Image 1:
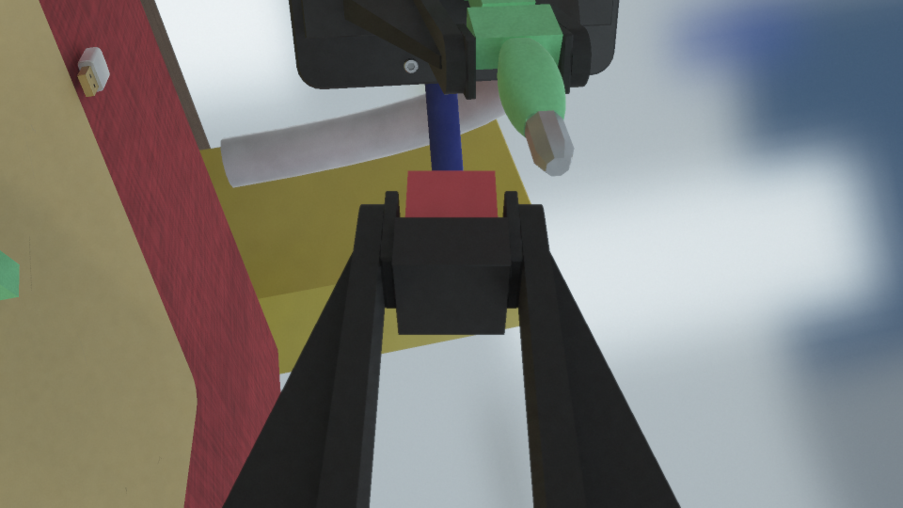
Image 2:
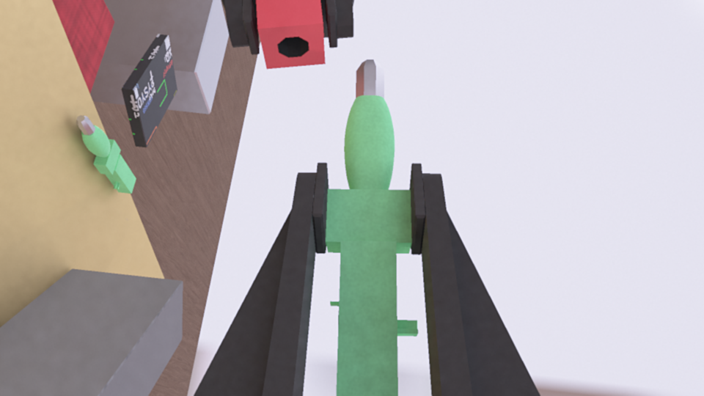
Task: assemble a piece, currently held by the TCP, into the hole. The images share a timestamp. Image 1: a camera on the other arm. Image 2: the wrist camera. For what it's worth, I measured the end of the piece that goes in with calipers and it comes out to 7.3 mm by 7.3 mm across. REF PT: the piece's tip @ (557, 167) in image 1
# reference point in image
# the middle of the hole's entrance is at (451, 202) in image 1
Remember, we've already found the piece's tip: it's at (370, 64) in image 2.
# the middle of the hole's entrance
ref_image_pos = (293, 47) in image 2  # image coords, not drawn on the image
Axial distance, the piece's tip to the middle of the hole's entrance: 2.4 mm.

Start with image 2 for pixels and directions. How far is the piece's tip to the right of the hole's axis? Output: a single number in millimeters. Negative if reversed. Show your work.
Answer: Tip at (370, 64), hole at (293, 47)
Gap along the axis ≈ 2.4 mm
Pushed straight in, it lands at (369, 57)
Its miss has a component of 73.8 px to the right
Scale that way ≈ 3.84 px/mm
Offset = 73.8 / 3.84 = 19.2 mm
=> +19.2
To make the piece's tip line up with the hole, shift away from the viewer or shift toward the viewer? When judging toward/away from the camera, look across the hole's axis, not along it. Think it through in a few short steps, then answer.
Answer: Tip at (370, 64), hole at (293, 47)
Gap along the axis ≈ 2.4 mm
Pushed straight in, it lands at (369, 57)
Its miss has a component of 18.9 px away from the viewer
Scale that way ≈ 2.48 px/mm
Offset = 18.9 / 2.48 = 7.6 mm
=> toward
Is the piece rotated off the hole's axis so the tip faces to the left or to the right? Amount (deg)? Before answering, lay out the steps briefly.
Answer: Tip at (370, 64)
50 mm back along its center line: (368, 243)
If it were straight, that would be at (397, 241)
The difference has a component of 28.6 px to the left
At about 4.37 px/mm, that's 28.6 / 4.37 = 6.5 mm
Its back end leans asin(6.5 / 50) = 7° that way, so its tip points to the right
=> 7° right
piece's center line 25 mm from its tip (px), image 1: (530, 87)
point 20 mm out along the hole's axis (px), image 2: (299, 113)
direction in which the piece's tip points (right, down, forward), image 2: [0.02, -0.91, 0.40]
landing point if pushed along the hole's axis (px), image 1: (559, 175)
